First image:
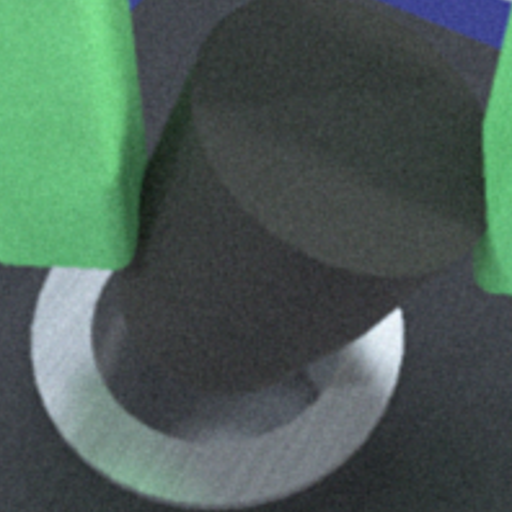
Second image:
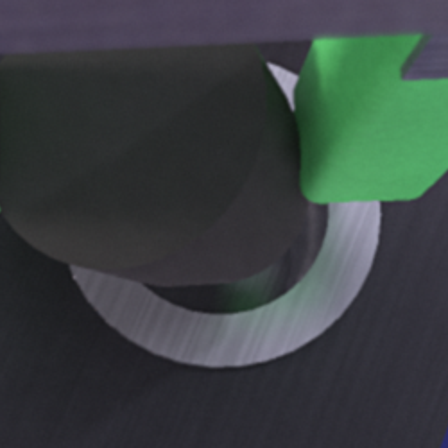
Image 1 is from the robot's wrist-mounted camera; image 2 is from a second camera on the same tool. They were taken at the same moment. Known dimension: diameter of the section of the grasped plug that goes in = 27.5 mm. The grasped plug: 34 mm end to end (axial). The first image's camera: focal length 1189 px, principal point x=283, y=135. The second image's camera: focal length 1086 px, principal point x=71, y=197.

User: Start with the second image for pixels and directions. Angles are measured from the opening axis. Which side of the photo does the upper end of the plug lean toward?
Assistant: The left.

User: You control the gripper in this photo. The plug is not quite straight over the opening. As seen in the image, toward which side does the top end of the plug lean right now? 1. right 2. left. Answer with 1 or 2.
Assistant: 2

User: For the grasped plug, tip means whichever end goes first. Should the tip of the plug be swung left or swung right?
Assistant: It should be swung left.
